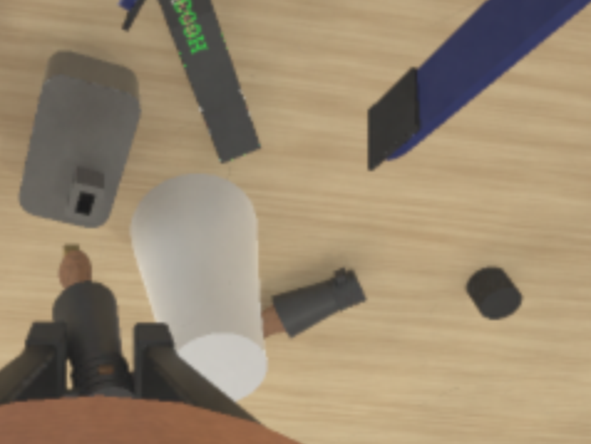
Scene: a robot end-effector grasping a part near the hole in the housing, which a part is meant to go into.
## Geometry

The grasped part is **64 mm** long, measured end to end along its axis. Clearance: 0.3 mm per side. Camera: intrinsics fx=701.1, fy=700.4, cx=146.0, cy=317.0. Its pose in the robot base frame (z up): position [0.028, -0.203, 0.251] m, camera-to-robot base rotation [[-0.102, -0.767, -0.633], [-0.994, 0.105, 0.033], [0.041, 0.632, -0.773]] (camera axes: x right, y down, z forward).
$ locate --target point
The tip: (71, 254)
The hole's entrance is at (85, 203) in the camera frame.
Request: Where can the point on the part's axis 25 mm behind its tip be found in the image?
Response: (83, 306)
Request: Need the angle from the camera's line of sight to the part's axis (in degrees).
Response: 38
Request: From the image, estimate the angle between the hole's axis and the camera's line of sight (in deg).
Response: 30
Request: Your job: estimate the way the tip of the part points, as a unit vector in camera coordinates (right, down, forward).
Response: [-0.22, -0.67, 0.71]
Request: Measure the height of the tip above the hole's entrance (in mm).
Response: 30.6
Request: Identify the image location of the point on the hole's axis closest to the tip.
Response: (82, 252)
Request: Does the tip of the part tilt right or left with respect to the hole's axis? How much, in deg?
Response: 11 degrees left
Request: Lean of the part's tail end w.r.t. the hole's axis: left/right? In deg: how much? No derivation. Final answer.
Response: 11 degrees right
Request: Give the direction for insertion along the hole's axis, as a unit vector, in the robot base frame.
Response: [0.00, 0.00, -1.00]
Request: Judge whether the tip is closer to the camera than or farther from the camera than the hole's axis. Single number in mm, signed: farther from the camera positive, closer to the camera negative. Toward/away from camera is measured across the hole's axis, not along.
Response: 0.9
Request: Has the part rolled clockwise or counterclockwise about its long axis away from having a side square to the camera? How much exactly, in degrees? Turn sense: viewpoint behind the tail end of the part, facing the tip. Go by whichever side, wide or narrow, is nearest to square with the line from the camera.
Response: Unclear from this view: somewhere between 25 degrees clockwise and 3 degrees counterclockwise. A closer look or another angle would help.
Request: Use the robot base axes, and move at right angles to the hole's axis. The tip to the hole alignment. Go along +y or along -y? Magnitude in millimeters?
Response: 3.7 mm -y
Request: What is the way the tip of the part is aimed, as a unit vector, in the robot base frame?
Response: [0.08, 0.18, -0.98]
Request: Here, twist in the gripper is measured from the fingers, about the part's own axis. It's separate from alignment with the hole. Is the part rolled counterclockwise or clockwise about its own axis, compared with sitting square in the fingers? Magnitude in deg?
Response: Unclear from this view: probably between 9 degrees clockwise and 20 degrees counterclockwise. I'd look again from closer, or from another side.
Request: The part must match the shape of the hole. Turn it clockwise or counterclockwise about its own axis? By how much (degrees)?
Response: Can't tell exactly from this view: somewhere between 28 degrees clockwise and 1 degree counterclockwise. A closer look or another angle would help.
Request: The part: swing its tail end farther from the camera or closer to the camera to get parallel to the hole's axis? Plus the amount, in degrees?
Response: 3 degrees closer
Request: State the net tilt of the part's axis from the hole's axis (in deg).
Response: 11
